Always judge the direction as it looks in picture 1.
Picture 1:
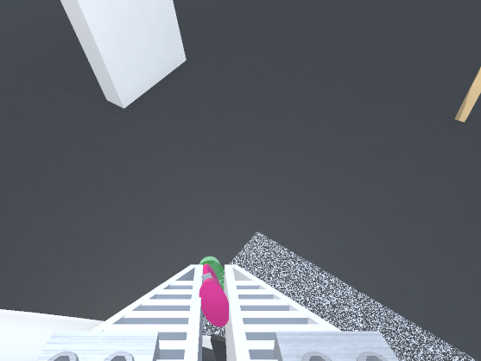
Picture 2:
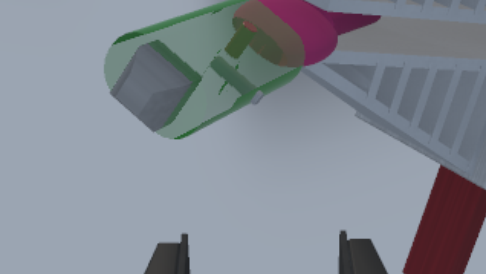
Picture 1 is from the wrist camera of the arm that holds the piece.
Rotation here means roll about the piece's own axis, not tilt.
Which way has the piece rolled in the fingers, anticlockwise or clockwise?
anticlockwise
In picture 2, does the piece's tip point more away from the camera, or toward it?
toward
